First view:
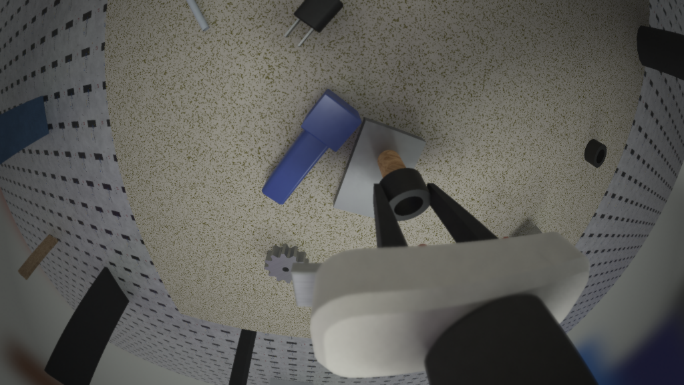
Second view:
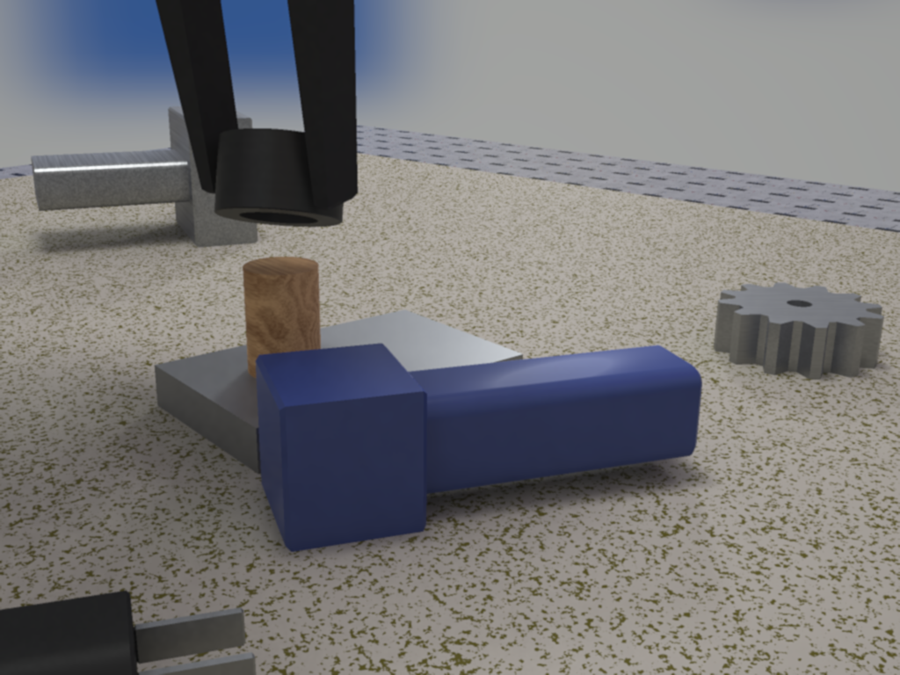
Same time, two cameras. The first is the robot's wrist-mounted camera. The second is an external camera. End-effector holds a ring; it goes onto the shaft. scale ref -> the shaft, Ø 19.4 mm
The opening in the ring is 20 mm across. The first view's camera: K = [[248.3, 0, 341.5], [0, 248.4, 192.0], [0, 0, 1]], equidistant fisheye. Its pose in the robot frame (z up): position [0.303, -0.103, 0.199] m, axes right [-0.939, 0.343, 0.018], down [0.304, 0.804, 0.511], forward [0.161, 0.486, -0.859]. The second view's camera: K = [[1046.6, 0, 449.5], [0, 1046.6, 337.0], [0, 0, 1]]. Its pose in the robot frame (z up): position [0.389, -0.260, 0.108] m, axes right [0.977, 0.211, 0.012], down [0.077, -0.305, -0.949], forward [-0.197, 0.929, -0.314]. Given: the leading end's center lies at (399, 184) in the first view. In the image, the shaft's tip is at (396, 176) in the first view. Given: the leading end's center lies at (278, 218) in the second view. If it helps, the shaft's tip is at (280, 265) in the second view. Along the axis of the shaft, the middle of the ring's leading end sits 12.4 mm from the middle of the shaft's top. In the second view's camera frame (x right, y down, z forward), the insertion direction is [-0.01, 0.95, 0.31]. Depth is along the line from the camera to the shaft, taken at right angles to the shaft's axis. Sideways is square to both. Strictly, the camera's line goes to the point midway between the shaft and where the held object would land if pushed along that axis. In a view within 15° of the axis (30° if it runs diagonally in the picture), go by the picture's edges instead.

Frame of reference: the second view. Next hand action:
Tilt the ring's tail end 5.8 deg to the left and 19.1 deg toward the viewer, pivoting on its leading end. Then guide it straight on.
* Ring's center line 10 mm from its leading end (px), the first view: (404, 195)
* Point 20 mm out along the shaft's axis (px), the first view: (402, 190)
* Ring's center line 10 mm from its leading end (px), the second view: (281, 179)
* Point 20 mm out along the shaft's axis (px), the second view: (277, 188)
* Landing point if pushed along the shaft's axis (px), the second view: (280, 265)
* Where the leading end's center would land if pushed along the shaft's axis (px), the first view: (396, 176)
